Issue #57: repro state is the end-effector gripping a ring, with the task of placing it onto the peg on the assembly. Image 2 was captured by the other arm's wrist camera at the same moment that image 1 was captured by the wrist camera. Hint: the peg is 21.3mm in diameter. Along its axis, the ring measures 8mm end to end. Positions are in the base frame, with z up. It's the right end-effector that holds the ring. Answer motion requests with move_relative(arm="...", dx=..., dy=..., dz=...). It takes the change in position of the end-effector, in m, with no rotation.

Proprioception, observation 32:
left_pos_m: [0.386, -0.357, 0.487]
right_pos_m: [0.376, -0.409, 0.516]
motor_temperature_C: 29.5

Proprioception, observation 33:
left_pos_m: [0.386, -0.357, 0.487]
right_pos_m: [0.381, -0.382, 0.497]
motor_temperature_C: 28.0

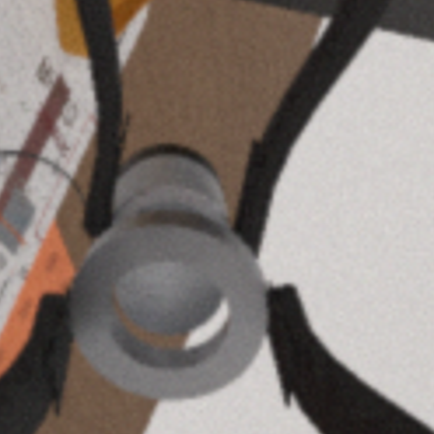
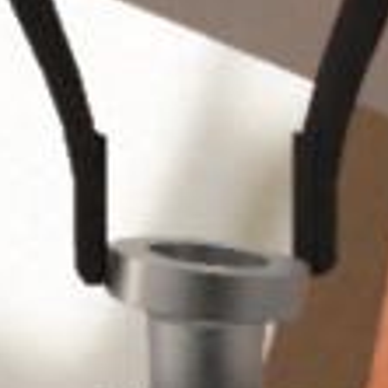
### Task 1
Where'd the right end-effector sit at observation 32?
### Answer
[0.376, -0.409, 0.516]
